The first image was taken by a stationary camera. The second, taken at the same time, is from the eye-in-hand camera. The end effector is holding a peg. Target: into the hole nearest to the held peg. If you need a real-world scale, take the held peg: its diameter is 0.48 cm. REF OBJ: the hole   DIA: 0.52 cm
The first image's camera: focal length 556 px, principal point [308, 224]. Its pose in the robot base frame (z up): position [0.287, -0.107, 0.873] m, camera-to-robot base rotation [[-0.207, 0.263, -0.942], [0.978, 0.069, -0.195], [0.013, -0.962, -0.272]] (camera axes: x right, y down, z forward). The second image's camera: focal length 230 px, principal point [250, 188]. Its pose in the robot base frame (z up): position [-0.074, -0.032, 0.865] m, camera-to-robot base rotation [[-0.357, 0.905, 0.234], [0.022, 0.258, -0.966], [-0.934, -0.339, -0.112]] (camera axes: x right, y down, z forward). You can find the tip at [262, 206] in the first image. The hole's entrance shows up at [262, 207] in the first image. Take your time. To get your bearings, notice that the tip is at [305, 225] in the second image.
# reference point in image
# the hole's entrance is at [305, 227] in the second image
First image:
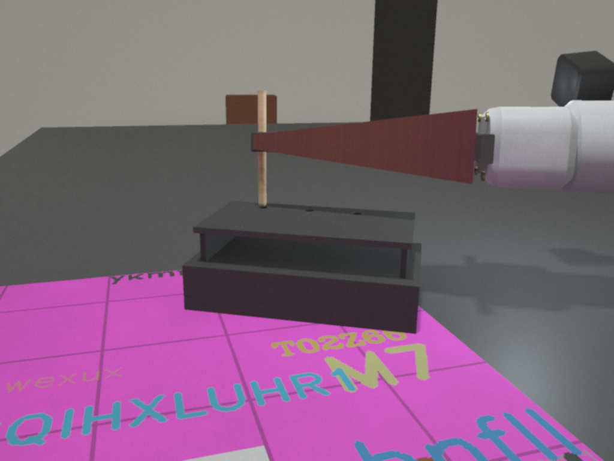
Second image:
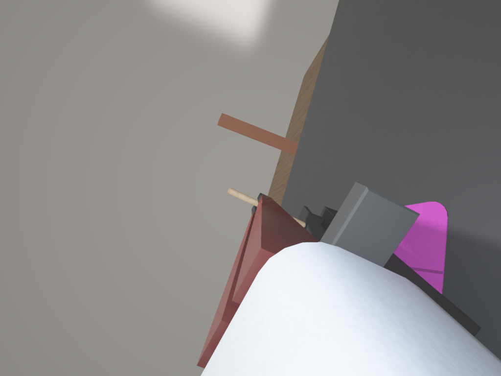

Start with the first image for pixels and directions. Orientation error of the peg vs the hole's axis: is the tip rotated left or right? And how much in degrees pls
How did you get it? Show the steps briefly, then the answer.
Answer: Tip at [262, 206]
50 mm back along its center line: [262, 120]
If it were straight, that would be at [261, 120]
The difference has a component of 0.6 px right
At about 1.76 px/mm, that's 0.6 / 1.76 = 0.3 mm
Its rear end leans asin(0.3 / 50) = 0° that way
Answer: 0°
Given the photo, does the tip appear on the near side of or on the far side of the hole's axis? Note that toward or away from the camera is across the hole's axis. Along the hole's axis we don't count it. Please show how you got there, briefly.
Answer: The first image: tip at [262, 206], hole at [262, 207]
The second image: tip at [305, 225], hole at [305, 227]
Let g be the gap along the axis, d the offset away from the first image's camera, and s the offset to the right in the first image
s ≈ -0.3 mm
In the first image it looks 0.5 mm out along the axis: 0.97 g + 0.24 d = 0.5
In the second image it looks -1.3 mm across the axis (down is positive): -1.0 d + 0.03 s = -1.3
Solving: g = 0.2 mm, d = 1.3 mm
Answer: Far side
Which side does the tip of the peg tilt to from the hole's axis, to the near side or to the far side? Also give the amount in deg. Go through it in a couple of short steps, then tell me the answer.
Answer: If it were straight, the peg would be seen about 76° from end-on
It's seen about 81° from end-on
Its rear end leans 81 - 76 = 5° to the far side, so its tip points to the near side
Answer: 5° to the near side
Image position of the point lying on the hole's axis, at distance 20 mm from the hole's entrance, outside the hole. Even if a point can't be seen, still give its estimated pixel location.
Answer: [262, 173]
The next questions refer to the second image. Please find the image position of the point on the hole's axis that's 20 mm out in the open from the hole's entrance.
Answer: [281, 219]
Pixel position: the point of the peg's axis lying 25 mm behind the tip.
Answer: [277, 212]
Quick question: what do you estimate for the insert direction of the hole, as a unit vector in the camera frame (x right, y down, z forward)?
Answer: [0.93, 0.34, 0.11]
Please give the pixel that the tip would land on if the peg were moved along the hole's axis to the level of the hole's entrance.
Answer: [305, 226]
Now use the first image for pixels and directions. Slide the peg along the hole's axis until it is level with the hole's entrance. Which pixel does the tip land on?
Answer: [262, 206]
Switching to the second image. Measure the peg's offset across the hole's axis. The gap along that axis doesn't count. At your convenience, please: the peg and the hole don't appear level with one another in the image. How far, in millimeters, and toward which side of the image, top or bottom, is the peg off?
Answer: Toward the top, 1.3 mm
